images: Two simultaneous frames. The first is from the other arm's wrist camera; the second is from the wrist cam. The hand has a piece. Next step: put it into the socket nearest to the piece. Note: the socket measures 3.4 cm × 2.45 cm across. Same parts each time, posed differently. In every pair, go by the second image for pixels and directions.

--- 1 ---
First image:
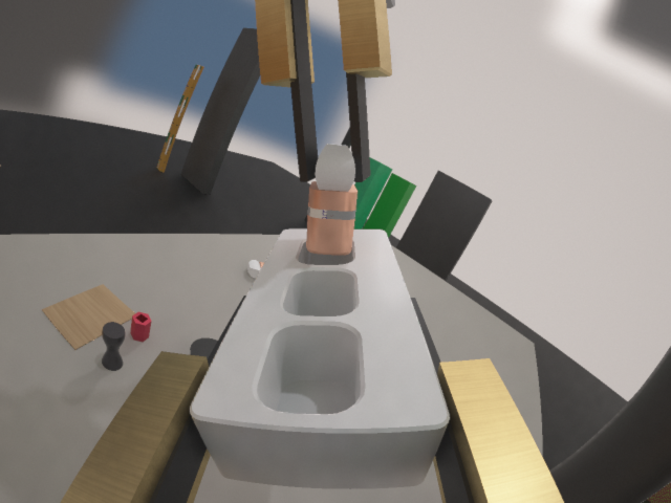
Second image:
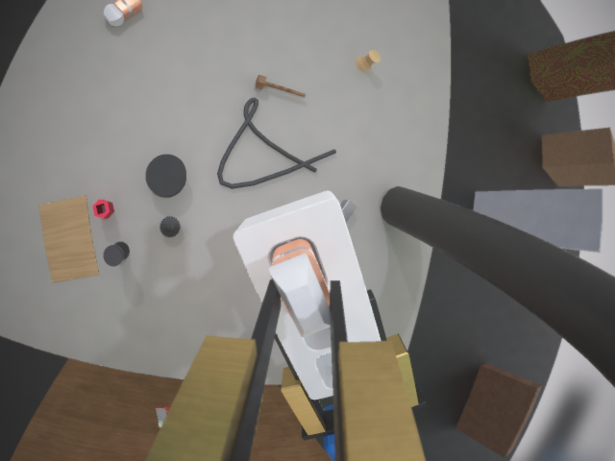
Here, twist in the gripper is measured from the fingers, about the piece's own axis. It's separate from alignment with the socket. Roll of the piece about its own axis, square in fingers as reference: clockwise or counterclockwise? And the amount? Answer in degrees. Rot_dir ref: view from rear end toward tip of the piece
counterclockwise, 22 deg
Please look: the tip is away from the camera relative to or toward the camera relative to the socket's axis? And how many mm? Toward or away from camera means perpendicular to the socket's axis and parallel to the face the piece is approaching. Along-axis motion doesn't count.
toward, 2.2 mm
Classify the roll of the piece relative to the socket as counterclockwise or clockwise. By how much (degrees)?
counterclockwise, 3 deg
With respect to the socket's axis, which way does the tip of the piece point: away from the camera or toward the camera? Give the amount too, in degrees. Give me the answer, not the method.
away, 4 deg
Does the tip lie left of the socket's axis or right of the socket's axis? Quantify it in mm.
right, 0.2 mm
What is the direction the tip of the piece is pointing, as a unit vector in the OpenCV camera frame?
[-0.08, -0.20, 0.98]

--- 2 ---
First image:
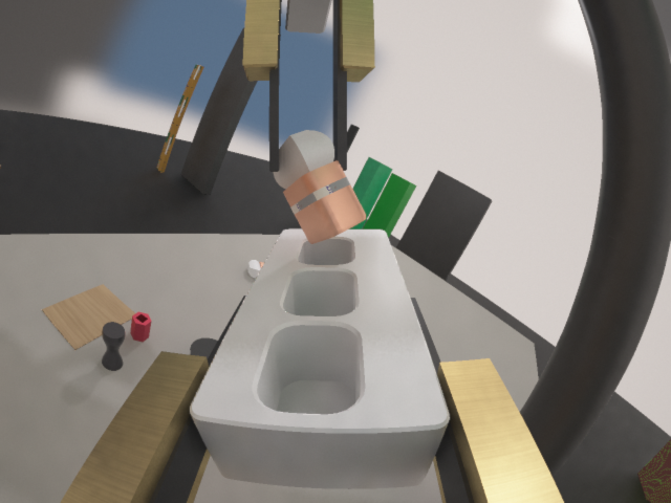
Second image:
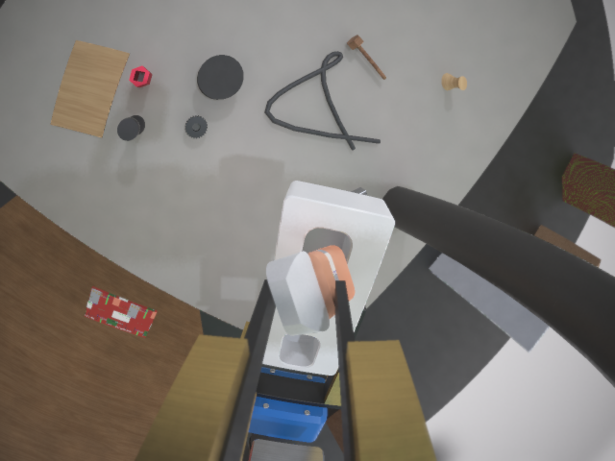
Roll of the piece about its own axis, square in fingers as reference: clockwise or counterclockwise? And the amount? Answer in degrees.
counterclockwise, 20 deg
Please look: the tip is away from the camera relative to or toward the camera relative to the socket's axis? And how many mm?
away, 4.2 mm
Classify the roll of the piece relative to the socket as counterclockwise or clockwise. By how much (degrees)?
counterclockwise, 37 deg
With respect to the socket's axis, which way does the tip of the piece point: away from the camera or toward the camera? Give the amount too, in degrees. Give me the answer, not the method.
away, 19 deg
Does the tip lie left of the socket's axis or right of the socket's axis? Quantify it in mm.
right, 4.4 mm
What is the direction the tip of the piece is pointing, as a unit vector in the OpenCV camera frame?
[0.46, -0.10, 0.88]
